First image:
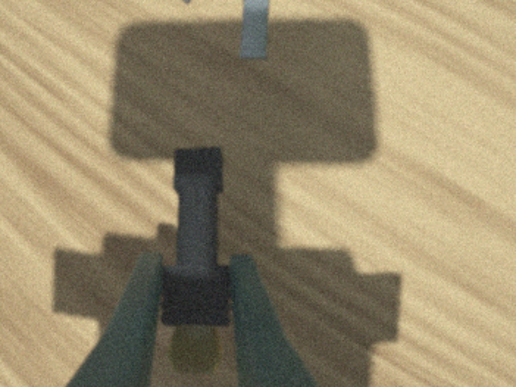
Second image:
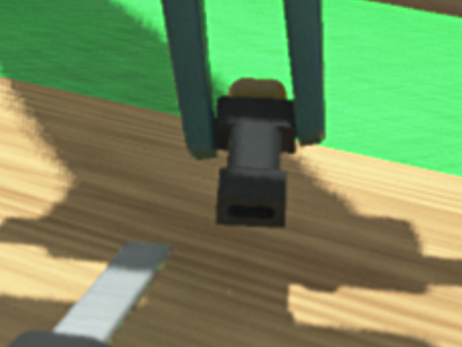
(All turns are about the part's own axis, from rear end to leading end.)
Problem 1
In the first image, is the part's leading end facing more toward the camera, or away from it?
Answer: away

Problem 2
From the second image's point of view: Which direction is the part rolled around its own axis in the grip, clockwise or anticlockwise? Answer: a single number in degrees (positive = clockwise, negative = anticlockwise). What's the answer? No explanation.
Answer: 11

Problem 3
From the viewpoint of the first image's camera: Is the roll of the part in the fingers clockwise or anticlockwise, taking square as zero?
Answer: anticlockwise
